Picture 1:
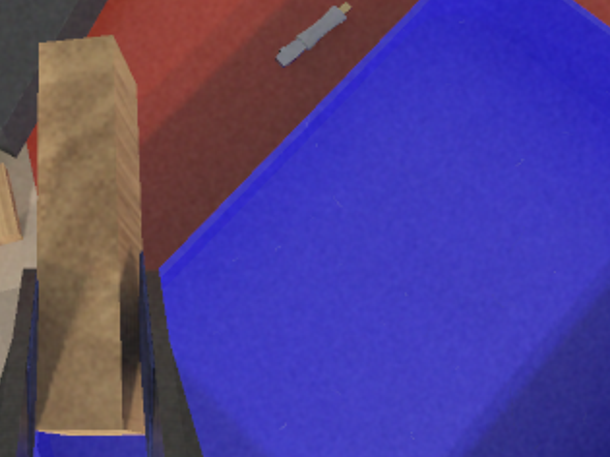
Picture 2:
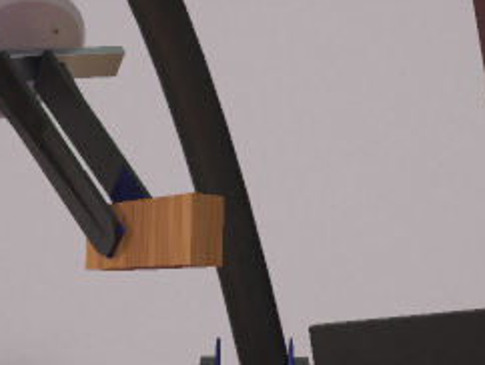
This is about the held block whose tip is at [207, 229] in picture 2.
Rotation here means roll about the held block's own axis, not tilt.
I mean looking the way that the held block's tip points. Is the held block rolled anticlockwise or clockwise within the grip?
anticlockwise
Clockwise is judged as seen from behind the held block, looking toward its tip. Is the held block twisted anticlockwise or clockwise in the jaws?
anticlockwise
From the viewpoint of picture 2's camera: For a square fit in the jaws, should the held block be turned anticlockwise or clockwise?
anticlockwise
